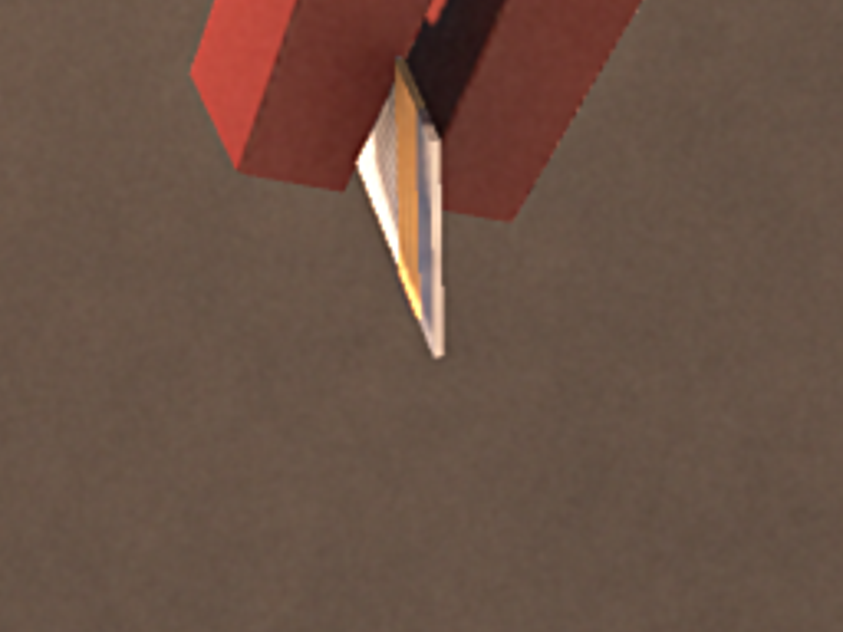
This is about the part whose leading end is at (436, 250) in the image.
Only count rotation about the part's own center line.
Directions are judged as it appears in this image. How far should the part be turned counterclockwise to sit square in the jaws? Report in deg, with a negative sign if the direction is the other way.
-24

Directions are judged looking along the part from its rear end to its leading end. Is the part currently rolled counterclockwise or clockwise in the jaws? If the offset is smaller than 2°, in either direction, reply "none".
Clockwise
